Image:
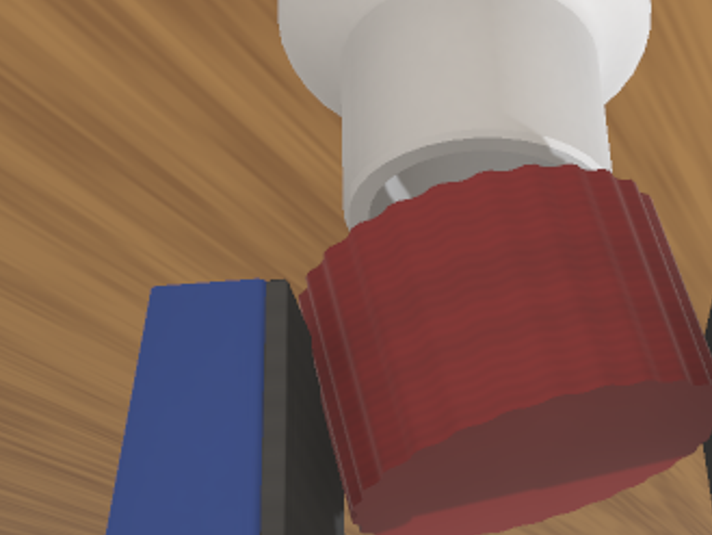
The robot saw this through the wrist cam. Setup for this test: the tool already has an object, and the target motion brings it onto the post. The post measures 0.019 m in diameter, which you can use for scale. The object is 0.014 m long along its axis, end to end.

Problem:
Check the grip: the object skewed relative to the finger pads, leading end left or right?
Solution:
left
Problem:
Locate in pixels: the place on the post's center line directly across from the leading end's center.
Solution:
[487, 295]
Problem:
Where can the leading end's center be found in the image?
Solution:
[483, 275]
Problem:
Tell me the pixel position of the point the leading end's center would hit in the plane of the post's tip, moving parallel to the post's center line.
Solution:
[477, 194]
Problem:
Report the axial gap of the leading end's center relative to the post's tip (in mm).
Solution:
6.2 mm
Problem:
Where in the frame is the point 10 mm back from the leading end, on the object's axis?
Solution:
[526, 410]
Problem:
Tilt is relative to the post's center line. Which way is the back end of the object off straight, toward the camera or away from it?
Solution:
Away from the camera, by 2°.
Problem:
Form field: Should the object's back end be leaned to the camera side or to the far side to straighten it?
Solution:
The back end should be leaned 2° to the camera side.
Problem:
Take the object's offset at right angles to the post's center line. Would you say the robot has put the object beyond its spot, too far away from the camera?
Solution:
No
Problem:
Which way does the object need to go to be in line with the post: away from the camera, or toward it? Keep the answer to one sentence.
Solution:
It needs to go away from the camera.
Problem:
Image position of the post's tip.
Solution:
[481, 217]
